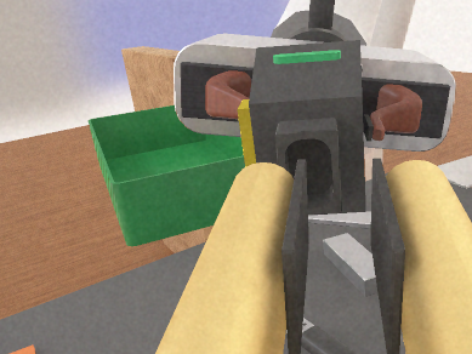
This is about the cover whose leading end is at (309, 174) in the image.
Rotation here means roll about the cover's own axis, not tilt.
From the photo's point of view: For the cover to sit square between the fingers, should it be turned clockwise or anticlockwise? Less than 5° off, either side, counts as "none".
Clockwise

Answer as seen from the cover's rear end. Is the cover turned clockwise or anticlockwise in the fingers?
Clockwise

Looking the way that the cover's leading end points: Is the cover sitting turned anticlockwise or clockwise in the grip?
Clockwise

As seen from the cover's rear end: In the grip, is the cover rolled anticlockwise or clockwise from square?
Clockwise
